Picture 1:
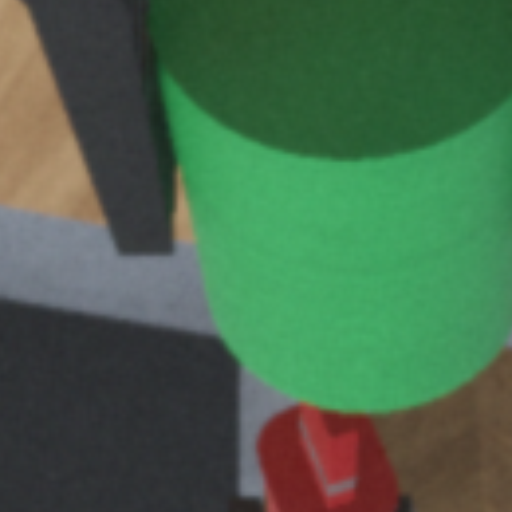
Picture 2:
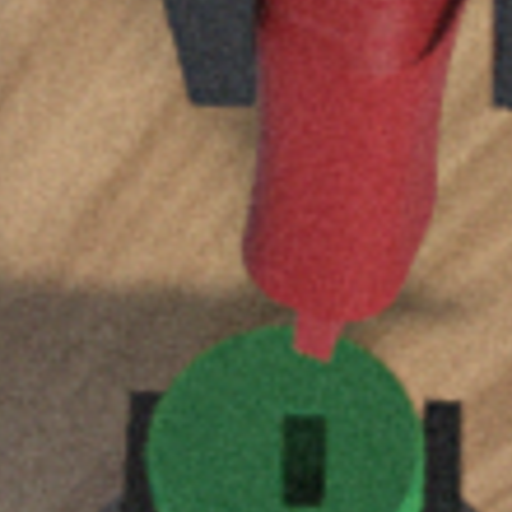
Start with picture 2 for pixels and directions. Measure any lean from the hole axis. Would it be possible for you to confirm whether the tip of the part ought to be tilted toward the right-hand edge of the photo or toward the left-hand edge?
It ought to be tilted toward the right-hand edge.
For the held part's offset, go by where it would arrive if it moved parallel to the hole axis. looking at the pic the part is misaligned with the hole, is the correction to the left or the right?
to the left
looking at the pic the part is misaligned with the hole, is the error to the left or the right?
to the right
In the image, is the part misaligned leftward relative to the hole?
No
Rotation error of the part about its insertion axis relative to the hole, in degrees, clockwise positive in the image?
+21
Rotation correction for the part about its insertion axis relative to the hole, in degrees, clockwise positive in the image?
-21
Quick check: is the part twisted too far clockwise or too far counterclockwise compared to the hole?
clockwise
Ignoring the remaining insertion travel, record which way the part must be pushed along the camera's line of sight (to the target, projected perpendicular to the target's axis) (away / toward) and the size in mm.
Toward, 2.4 mm
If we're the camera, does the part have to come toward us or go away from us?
toward us
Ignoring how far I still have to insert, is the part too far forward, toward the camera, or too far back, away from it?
It's too far back.
